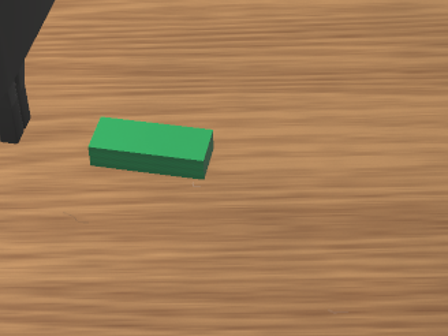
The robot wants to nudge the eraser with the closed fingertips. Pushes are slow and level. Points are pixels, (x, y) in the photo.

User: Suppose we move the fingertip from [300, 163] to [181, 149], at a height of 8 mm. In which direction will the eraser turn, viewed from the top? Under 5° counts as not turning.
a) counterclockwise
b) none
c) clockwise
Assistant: b
